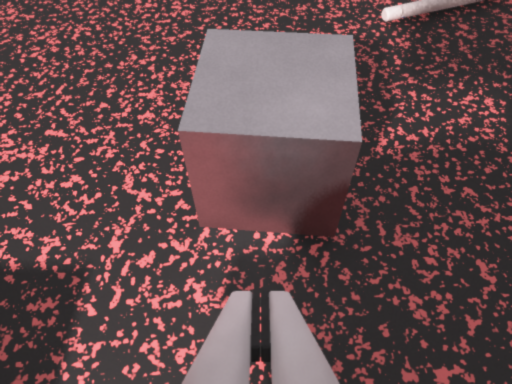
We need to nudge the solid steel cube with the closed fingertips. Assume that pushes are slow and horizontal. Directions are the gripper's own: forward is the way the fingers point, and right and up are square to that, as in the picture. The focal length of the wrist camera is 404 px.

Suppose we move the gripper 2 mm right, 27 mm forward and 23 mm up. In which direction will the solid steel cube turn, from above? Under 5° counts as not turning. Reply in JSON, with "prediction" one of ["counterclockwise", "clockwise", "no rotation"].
{"prediction": "no rotation"}
